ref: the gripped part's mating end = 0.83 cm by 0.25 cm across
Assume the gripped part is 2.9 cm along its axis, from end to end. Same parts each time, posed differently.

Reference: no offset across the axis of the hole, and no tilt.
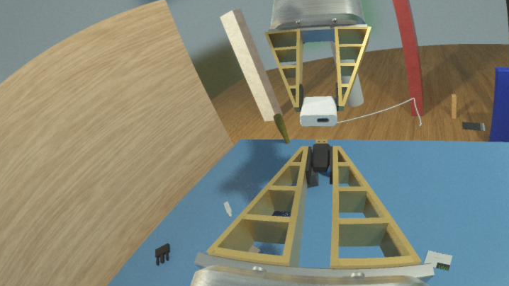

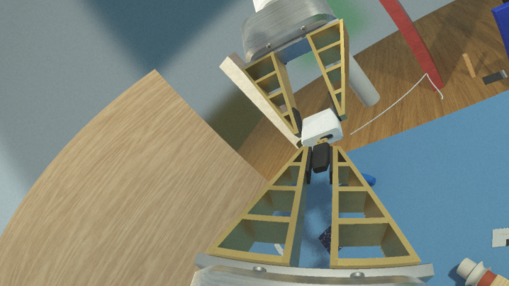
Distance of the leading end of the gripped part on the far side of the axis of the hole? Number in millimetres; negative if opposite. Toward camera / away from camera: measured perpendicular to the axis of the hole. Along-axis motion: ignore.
1

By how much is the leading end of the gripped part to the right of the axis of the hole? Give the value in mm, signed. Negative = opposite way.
-3

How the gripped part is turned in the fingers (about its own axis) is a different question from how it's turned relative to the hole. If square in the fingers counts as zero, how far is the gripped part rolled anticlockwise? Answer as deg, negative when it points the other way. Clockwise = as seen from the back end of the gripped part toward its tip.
20
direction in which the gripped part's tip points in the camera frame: [0.12, -0.62, 0.78]

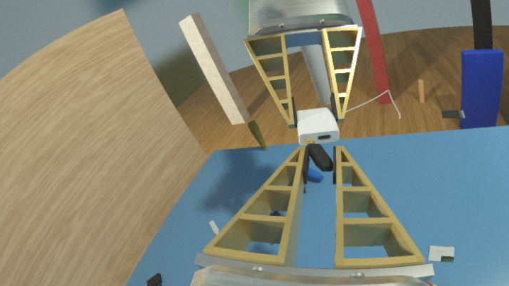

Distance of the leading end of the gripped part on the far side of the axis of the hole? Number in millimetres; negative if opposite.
-3

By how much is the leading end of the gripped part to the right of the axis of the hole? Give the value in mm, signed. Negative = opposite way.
-11

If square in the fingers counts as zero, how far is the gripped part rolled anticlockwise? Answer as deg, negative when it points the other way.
-29
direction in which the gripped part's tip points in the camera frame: [-0.38, -0.61, 0.70]

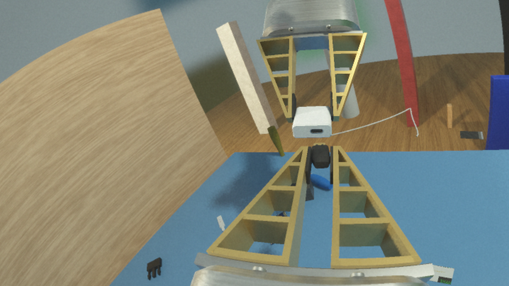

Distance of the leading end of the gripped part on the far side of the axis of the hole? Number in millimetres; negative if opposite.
3

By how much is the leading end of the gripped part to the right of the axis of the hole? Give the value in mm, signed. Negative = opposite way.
2

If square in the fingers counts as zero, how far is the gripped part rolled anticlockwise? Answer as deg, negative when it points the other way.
1
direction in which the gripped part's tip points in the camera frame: [0.04, -0.42, 0.91]

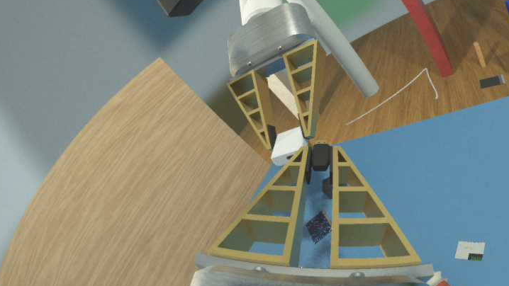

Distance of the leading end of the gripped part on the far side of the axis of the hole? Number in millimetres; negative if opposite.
-27

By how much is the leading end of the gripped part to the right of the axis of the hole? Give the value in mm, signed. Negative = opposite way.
21
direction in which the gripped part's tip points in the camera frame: [0.13, -0.56, 0.82]

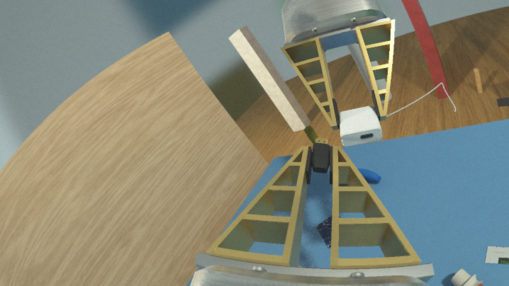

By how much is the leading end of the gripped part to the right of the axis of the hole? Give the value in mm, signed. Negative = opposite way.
-31

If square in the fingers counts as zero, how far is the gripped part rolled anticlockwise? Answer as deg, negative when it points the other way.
-10
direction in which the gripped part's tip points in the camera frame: [0.11, -0.65, 0.76]

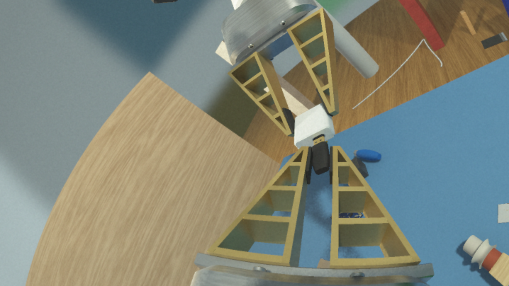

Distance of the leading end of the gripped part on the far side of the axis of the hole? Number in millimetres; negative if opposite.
0

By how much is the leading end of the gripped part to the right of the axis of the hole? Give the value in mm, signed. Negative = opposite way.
0

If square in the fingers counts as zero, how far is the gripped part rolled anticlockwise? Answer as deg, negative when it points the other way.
28
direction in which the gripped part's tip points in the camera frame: [0.01, -0.67, 0.74]

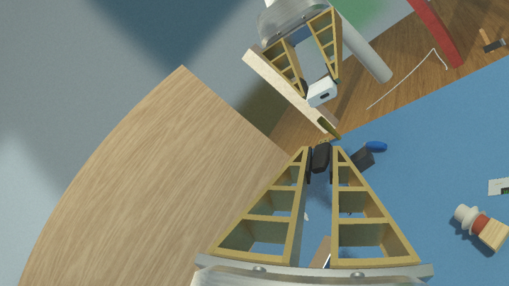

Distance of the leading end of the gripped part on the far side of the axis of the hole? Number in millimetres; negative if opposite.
2

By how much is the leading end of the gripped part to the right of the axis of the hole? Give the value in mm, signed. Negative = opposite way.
1
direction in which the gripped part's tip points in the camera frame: [0.21, -0.65, 0.73]
